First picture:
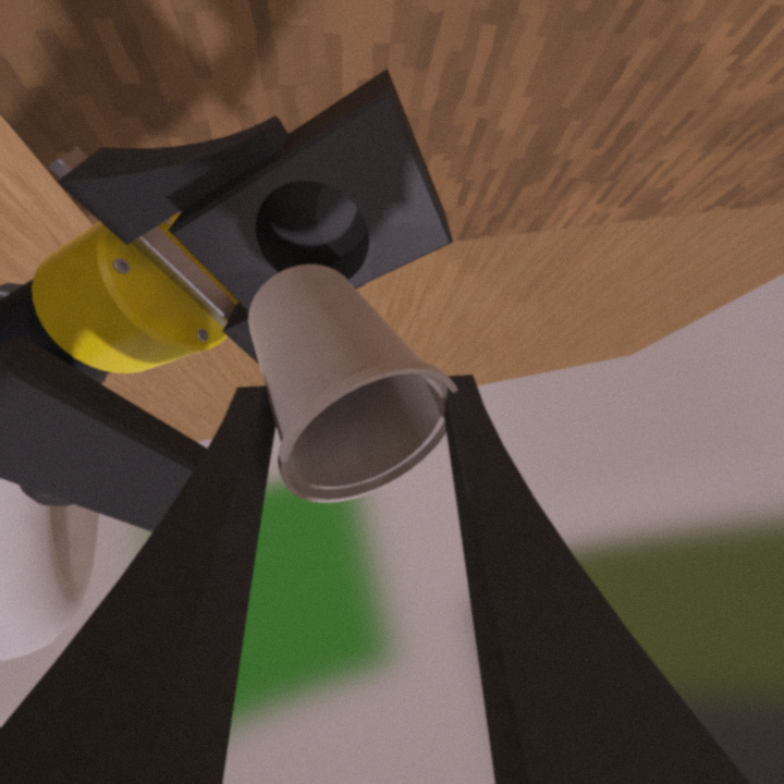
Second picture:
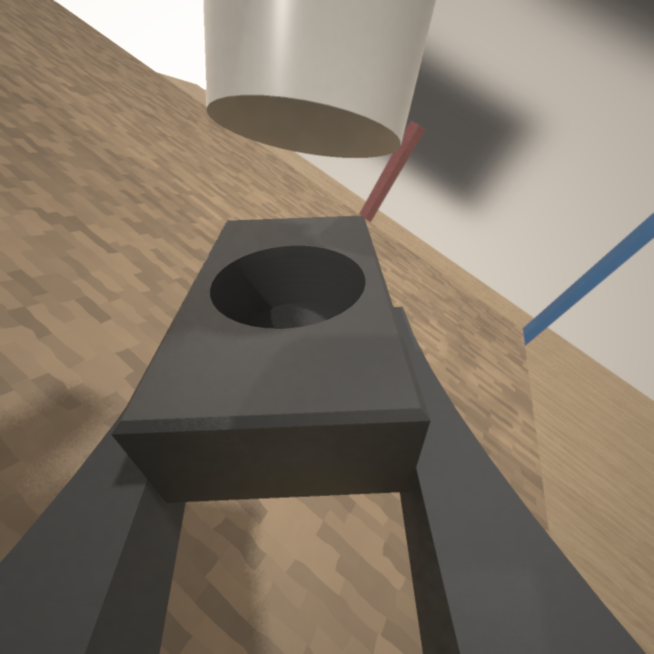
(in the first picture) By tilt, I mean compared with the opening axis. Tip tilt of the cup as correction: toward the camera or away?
As correction, the tip should be tilted 8° toward the camera.

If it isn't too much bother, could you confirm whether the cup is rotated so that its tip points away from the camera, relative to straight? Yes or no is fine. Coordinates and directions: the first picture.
Yes

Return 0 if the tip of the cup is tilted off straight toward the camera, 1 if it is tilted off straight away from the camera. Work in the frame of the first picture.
1

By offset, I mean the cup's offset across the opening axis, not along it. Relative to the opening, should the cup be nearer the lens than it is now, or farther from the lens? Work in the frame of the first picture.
Nearer

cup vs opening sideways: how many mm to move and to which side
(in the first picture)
2 mm, left

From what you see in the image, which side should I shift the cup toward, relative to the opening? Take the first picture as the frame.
The left

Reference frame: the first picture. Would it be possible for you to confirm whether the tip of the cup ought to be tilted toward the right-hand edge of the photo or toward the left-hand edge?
It ought to be tilted toward the right-hand edge.

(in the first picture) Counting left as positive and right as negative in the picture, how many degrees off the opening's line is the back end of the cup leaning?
-23°
